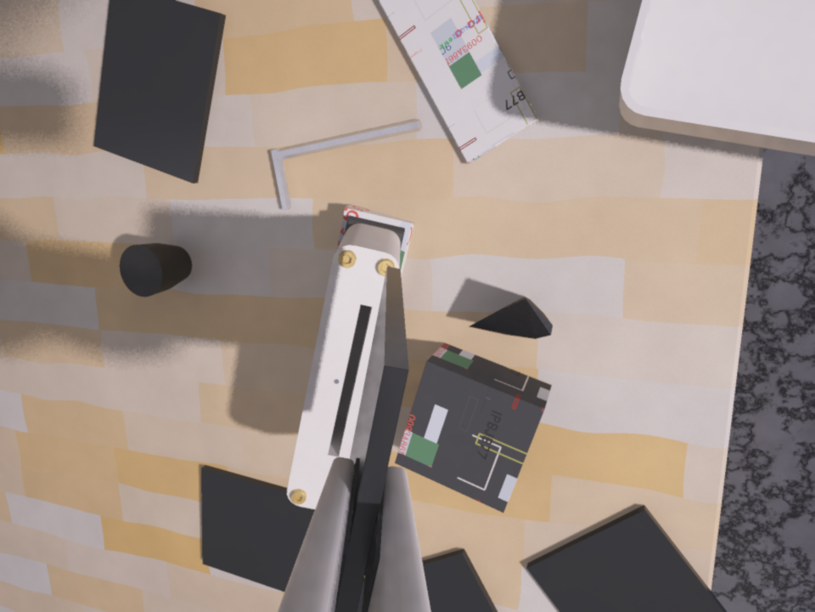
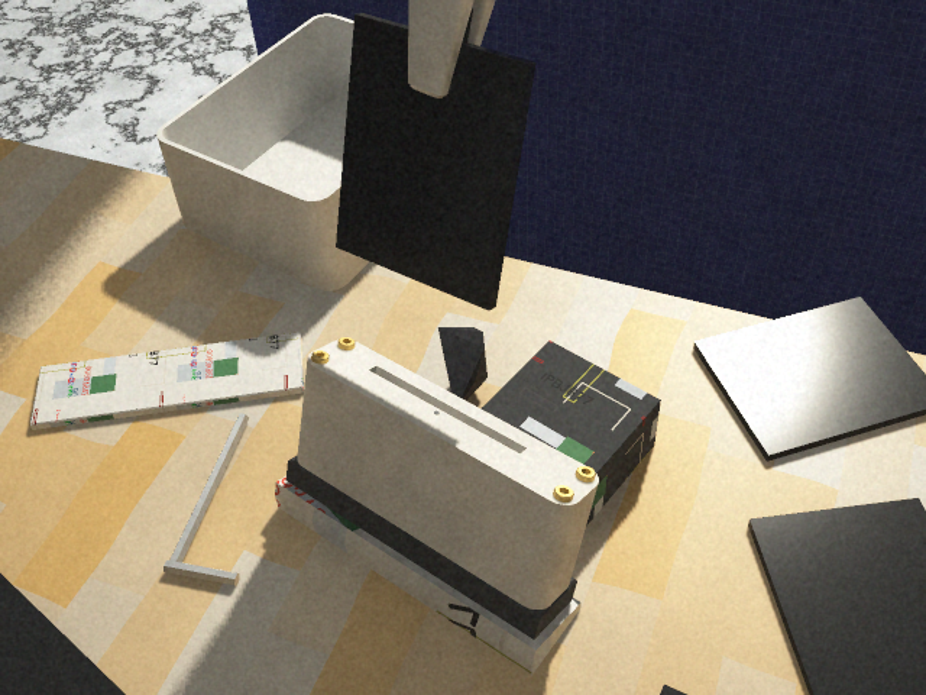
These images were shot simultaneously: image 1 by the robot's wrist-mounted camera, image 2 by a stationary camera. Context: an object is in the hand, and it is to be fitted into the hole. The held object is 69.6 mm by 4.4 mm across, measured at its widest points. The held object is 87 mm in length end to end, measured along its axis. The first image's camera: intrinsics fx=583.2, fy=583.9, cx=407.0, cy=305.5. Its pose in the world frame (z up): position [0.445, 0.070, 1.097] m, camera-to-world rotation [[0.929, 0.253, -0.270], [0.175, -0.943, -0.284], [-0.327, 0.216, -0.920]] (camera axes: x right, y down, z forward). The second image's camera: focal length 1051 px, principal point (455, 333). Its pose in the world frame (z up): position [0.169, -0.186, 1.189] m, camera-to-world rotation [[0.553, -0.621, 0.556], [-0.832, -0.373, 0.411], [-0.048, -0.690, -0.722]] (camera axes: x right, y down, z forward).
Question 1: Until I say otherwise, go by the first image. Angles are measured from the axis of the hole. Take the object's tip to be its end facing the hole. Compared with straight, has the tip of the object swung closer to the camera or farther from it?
farther

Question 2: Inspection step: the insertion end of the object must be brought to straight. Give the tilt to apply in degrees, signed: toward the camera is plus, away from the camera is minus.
2.7°

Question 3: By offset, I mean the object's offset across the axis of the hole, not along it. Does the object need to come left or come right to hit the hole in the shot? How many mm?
Left, 8 mm

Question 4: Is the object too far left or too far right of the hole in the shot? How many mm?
Right, 8 mm

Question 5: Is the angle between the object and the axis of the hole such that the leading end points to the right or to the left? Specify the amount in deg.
Left, 1.0°

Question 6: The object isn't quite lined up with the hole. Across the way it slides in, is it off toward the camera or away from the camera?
toward

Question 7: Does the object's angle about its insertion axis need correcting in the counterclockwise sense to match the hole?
No.

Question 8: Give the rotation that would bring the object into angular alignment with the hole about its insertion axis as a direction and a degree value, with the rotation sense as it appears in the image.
clockwise 1.7 deg
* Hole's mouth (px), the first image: (349, 384)
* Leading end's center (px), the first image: (373, 367)
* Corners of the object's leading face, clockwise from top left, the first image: (386, 266), (400, 268), (362, 460), (349, 458)
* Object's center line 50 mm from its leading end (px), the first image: (368, 440)
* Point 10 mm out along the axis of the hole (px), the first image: (346, 394)
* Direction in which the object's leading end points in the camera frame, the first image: [-0.03, -0.27, 0.96]
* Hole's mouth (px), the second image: (445, 407)
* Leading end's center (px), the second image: (412, 276)
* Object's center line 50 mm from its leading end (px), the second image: (428, 145)
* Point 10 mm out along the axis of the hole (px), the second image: (449, 385)
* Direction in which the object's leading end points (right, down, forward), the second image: [-0.13, 0.87, 0.47]
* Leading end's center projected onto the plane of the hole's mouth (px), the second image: (398, 369)
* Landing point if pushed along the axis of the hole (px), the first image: (379, 326)

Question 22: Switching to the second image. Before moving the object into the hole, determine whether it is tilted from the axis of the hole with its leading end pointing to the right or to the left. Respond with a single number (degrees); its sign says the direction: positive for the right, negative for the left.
1.8

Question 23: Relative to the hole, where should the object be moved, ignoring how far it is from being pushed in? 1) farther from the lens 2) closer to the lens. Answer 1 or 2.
2

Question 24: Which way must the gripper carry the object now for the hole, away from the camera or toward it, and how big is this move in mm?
Toward the camera, 20 mm.
